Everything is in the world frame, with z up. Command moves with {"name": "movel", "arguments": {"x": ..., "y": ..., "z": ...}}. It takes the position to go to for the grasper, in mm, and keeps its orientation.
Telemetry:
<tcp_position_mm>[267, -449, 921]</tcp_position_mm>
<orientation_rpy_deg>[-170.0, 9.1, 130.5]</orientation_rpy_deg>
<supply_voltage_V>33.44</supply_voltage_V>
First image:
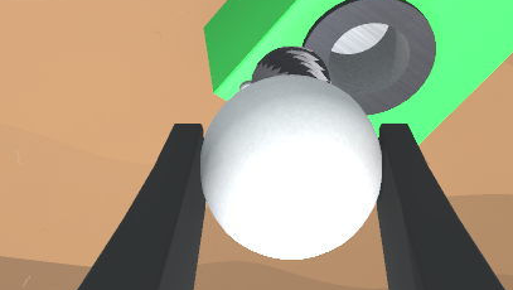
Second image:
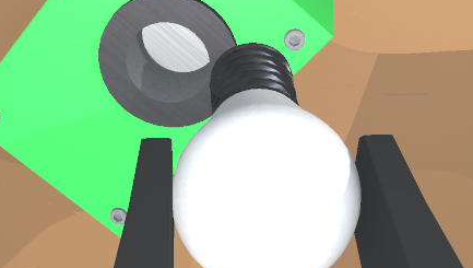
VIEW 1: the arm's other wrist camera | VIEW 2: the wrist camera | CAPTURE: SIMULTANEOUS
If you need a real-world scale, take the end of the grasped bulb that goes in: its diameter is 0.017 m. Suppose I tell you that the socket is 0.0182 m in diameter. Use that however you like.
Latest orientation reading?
[-170.0, 9.1, 130.5]

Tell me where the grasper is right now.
[267, -449, 921]
